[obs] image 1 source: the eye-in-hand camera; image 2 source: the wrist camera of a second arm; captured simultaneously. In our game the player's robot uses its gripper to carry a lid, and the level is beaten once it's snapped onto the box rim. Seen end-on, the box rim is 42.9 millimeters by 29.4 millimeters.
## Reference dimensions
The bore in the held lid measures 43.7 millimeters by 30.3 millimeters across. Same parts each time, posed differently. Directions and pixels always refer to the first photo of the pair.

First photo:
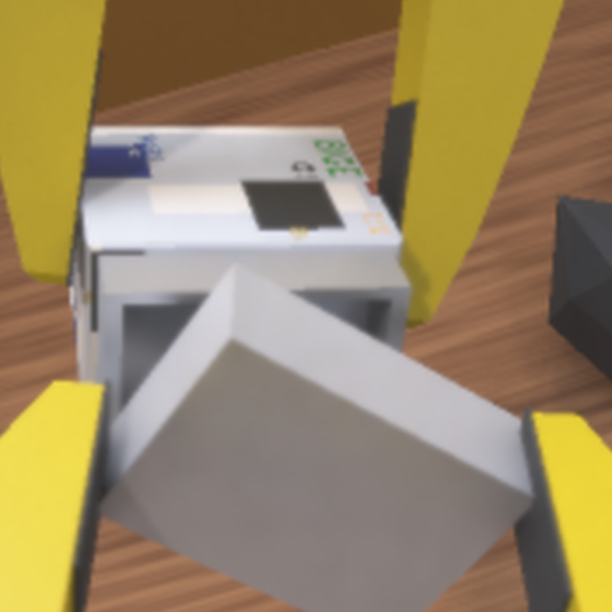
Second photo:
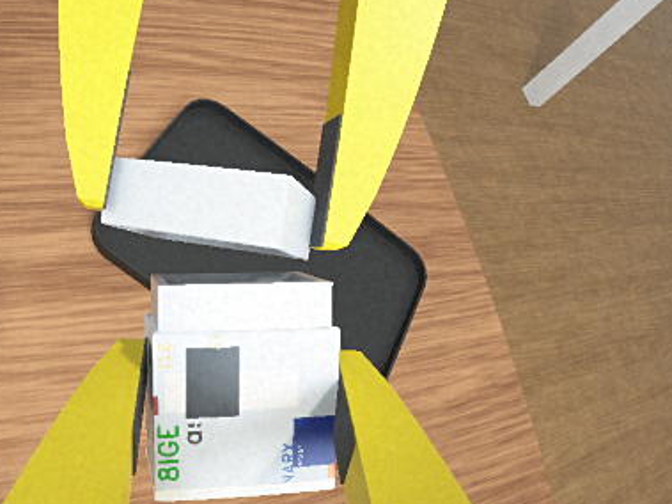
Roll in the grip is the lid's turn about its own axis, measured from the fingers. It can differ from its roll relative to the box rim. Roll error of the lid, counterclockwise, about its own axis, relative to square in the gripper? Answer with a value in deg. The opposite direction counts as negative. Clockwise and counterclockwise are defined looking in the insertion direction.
-28.5
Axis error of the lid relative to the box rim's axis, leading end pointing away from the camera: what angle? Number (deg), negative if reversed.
-0.4
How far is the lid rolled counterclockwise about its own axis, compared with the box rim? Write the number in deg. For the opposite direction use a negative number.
-28.5
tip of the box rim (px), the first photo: [253, 380]
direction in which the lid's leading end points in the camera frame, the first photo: [0.02, -0.50, 0.86]
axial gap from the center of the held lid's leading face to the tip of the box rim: 9 mm

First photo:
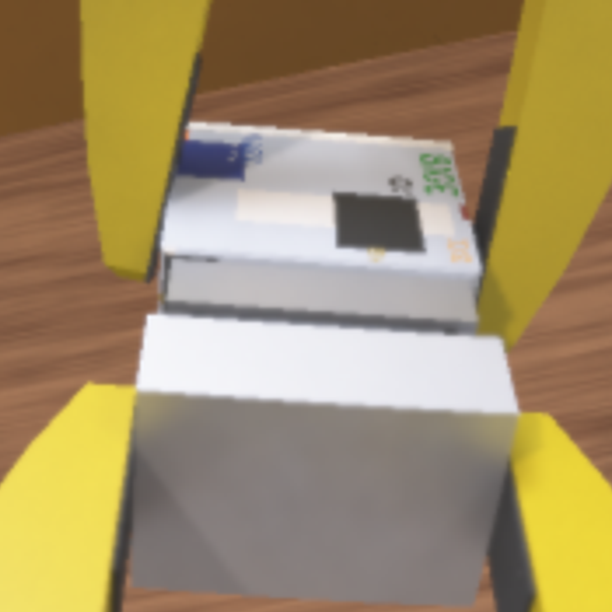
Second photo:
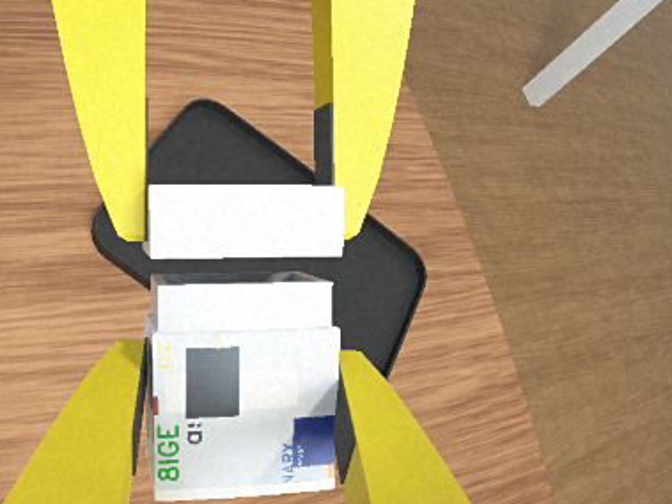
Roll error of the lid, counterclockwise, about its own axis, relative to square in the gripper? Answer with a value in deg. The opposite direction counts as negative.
0.0
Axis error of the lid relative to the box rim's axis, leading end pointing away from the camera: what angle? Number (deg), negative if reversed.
0.1
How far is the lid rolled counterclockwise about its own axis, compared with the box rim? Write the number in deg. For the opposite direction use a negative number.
0.0
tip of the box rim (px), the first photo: [313, 398]
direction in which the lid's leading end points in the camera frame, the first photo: [0.02, -0.48, 0.88]
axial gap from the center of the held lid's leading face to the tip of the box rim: 7 mm

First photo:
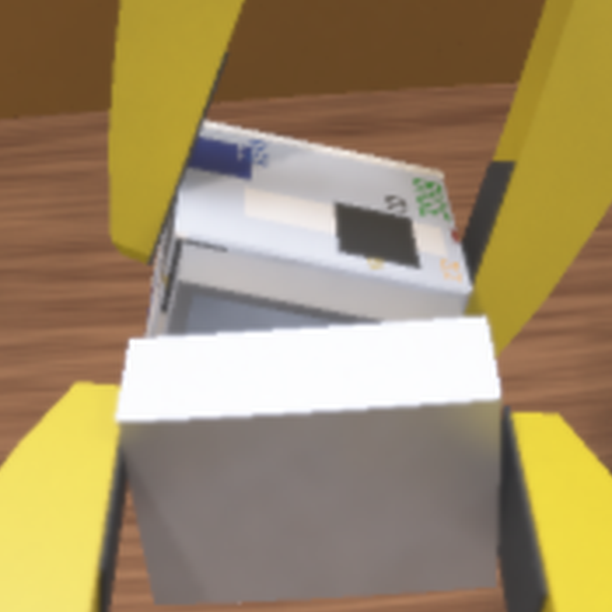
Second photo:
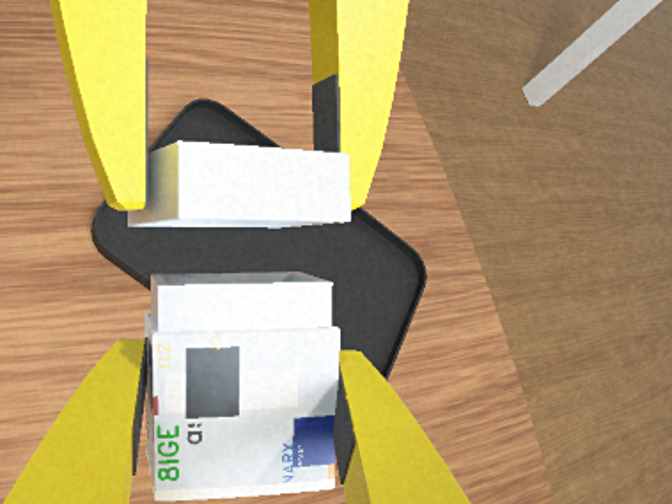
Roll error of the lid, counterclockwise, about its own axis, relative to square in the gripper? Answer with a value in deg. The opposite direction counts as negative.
9.5
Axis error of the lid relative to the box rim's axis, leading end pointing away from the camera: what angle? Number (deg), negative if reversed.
-4.0
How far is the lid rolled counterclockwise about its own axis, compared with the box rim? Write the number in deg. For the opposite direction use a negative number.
18.0
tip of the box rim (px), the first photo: [301, 392]
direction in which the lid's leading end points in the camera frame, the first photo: [0.03, -0.52, 0.85]
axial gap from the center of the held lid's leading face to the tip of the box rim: 14 mm

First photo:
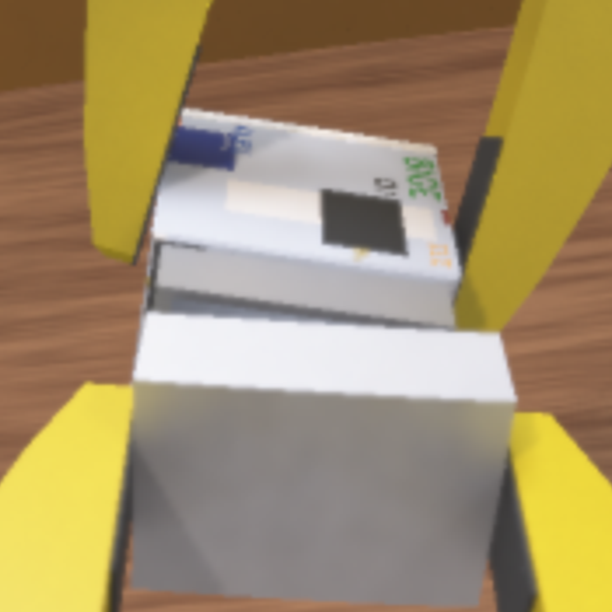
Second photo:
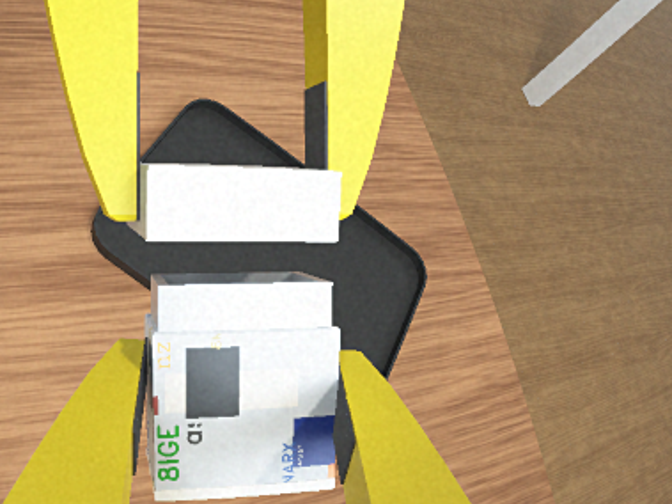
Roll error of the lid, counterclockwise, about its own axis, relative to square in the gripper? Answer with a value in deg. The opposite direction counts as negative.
1.2
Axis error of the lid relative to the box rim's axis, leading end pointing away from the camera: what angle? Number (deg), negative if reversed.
5.2
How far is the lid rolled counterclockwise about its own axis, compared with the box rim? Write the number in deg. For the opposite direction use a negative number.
5.9
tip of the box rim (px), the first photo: [289, 389]
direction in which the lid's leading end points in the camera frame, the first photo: [0.03, -0.42, 0.91]
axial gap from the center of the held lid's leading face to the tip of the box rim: 12 mm

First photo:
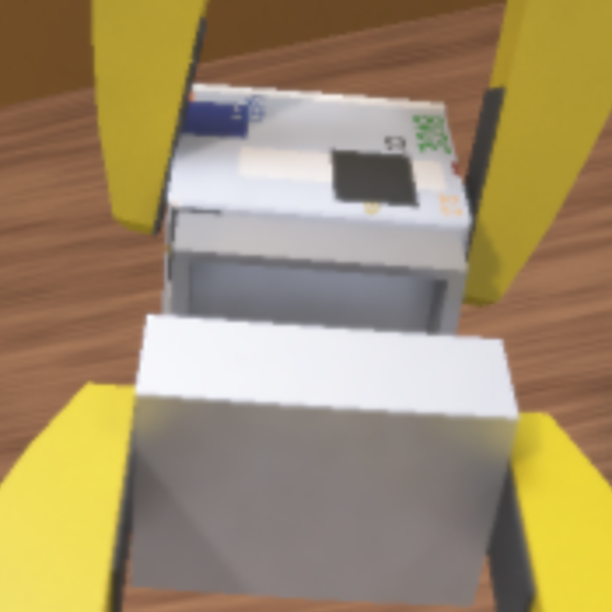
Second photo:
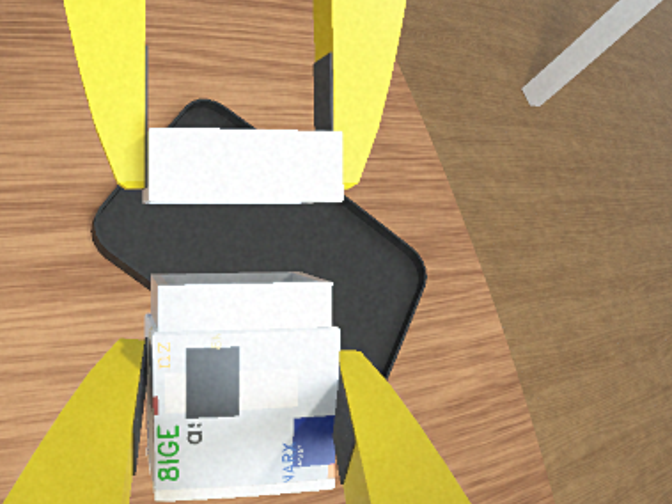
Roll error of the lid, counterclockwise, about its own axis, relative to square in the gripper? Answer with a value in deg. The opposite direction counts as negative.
0.0
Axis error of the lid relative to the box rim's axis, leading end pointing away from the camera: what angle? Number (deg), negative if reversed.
0.0
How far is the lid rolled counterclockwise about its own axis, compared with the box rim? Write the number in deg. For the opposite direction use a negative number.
0.0
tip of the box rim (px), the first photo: [311, 343]
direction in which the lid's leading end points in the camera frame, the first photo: [0.02, -0.50, 0.86]
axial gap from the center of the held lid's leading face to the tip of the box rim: 20 mm
